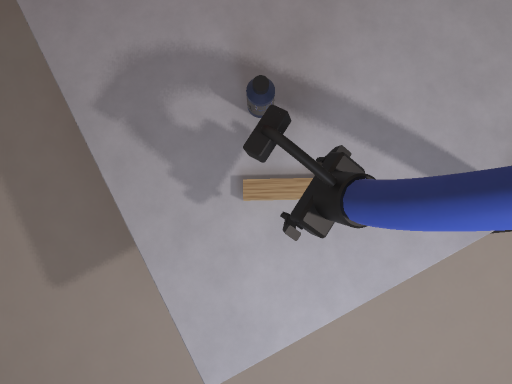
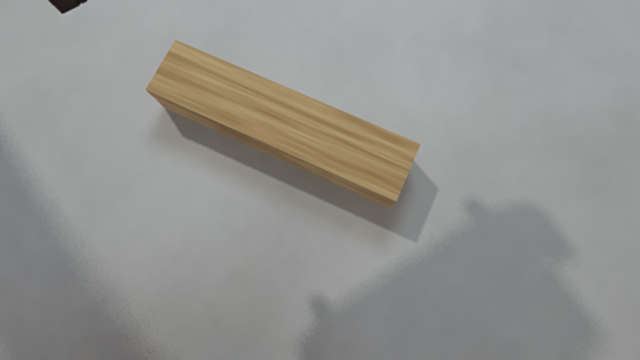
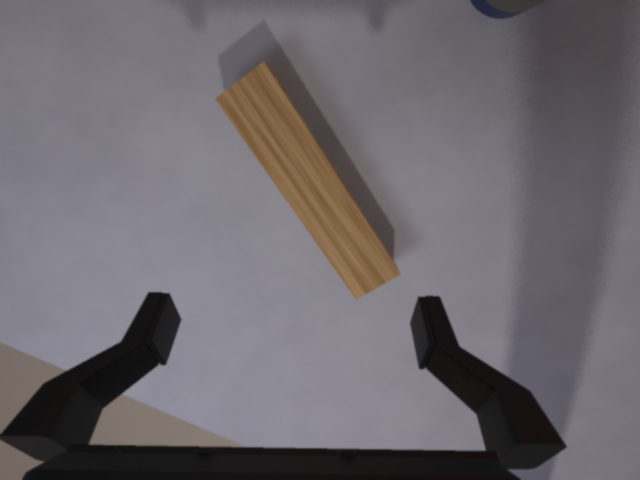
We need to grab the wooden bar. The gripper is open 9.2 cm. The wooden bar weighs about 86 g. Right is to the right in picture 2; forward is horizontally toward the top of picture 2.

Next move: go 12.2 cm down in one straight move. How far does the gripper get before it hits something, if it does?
About 10.0 cm
